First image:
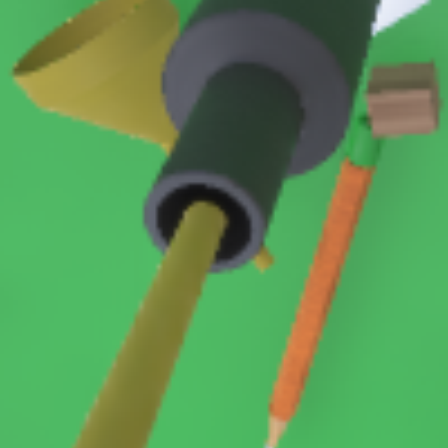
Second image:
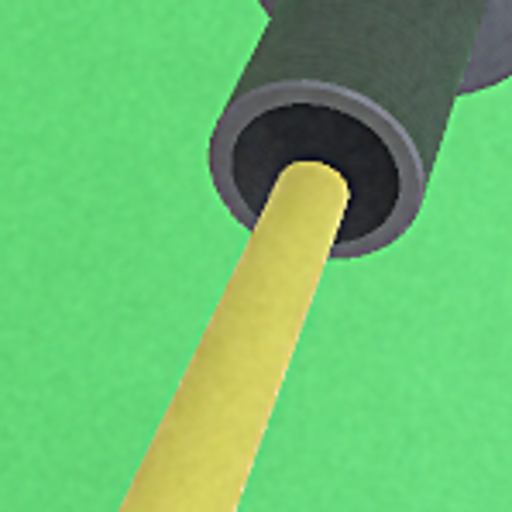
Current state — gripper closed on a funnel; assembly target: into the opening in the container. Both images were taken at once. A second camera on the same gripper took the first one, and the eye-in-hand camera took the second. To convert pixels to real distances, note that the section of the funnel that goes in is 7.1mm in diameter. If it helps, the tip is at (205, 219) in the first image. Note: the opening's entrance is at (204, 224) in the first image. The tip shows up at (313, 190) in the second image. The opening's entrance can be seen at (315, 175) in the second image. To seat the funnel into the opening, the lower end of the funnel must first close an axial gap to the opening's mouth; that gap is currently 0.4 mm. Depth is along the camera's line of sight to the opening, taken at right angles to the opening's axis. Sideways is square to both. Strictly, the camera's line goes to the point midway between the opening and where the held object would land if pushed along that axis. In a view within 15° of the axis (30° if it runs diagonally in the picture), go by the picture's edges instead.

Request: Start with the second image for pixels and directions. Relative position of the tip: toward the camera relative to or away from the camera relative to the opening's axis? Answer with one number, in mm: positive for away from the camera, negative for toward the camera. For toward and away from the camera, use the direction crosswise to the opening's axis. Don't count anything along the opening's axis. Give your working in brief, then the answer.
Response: The second image: tip at (313, 190), opening at (315, 175)
The first image: tip at (205, 219), opening at (204, 224)
Let g be the gap along the axis, d the offset away from the second image's camera, and s the offset to the right in the second image
s ≈ 0.2 mm
In the second image it looks 1.2 mm out along the axis: 0.58 g + 0.82 d = 1.2
In the first image it looks -0.8 mm out along the axis: 0.58 g - 0.81 d - 0.07 s = -0.8
Solving: g = 0.3 mm, d = 1.2 mm
Answer: 1.2
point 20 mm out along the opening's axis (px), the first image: (168, 309)
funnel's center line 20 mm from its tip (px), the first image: (170, 304)
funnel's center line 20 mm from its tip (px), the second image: (250, 339)
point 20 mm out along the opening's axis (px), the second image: (254, 323)
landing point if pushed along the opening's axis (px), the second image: (314, 187)
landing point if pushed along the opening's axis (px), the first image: (205, 217)
